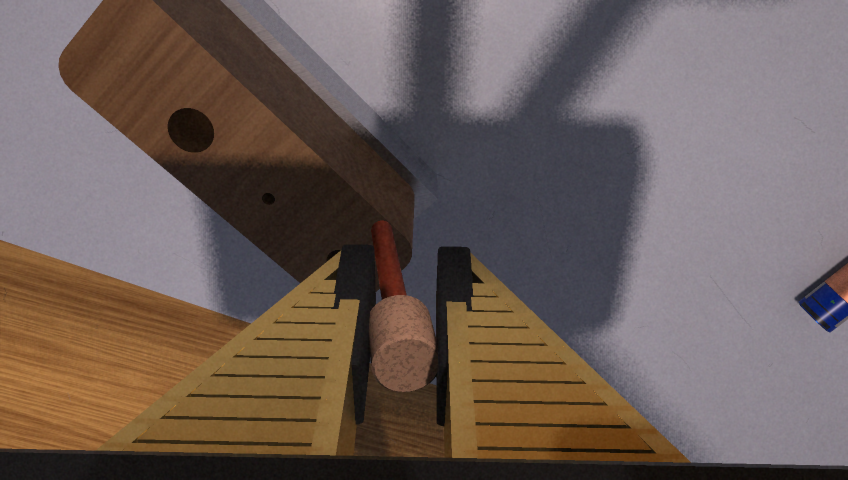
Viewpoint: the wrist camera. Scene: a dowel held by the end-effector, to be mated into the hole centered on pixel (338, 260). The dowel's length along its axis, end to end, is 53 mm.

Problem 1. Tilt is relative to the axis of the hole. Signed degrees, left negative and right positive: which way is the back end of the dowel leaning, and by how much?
+8.1°

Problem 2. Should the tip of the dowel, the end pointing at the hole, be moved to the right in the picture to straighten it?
Yes

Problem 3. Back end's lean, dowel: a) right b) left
a

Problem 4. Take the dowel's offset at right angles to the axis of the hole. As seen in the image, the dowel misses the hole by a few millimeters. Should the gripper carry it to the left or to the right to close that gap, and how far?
To the left, 9 mm

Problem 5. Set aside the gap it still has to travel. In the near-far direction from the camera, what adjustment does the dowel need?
Move it farther from the camera.

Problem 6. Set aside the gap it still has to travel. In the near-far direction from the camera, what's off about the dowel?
It's too near the camera.

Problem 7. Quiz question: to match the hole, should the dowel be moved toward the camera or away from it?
Away from it
